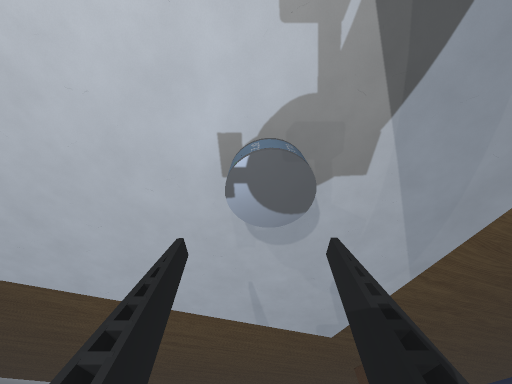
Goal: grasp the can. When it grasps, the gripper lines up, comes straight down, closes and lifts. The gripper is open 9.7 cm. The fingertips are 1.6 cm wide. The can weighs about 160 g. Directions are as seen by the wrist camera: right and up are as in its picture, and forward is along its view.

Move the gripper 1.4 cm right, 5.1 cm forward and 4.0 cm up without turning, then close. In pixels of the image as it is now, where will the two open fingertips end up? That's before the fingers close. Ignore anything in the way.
(221, 189) and (322, 189)

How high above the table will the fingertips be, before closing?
2.8 cm

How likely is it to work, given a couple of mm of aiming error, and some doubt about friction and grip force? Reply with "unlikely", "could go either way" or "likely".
likely
